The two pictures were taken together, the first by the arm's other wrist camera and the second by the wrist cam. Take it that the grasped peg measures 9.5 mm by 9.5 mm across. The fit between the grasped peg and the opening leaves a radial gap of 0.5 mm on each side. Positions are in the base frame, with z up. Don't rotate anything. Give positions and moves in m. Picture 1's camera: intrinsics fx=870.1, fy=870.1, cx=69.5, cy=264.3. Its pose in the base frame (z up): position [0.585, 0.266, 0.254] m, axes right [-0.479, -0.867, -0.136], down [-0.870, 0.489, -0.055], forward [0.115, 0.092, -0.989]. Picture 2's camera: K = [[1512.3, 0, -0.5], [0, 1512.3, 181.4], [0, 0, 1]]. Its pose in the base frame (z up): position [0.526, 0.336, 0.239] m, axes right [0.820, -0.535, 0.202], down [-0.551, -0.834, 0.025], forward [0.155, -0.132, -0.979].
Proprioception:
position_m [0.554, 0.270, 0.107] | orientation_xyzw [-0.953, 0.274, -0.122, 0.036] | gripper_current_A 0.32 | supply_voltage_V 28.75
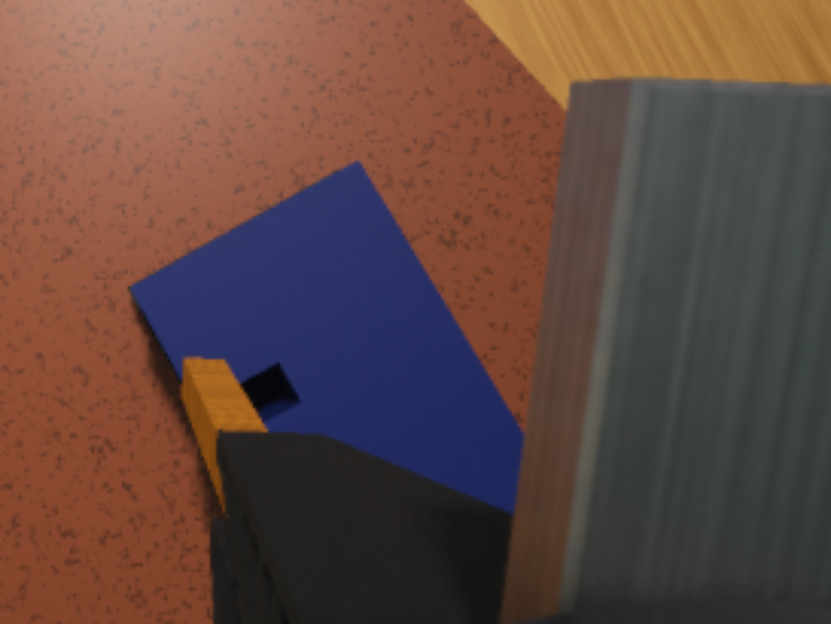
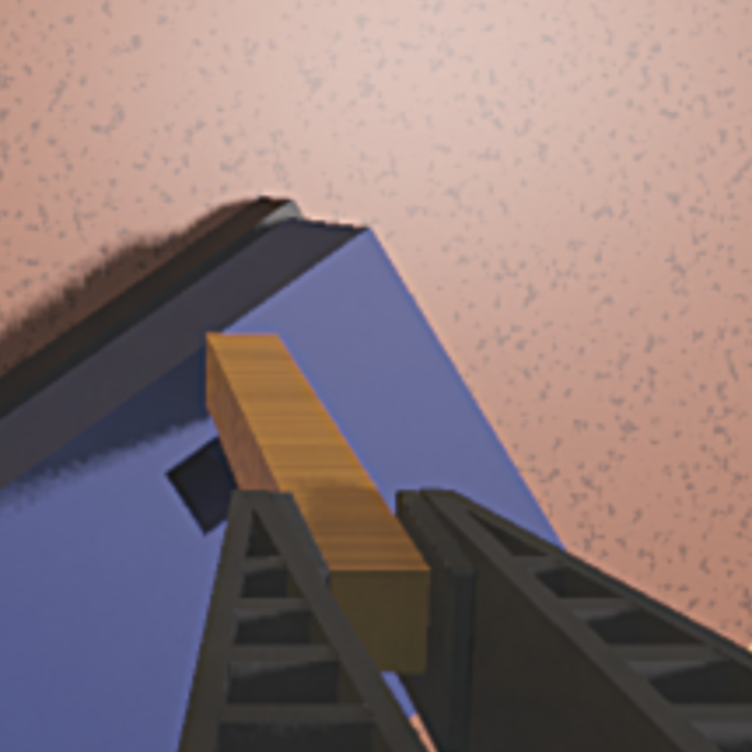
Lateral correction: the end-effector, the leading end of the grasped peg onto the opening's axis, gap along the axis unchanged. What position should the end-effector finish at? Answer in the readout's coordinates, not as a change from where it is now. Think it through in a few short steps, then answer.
Now at [0.554, 0.270, 0.107]
Move by [-0.011, -0.012, 0.000]
x: 0.554 - 0.011 = 0.543
y: 0.270 - 0.012 = 0.258
z: 0.107 + 0.000 = 0.107
So: [0.543, 0.258, 0.107]
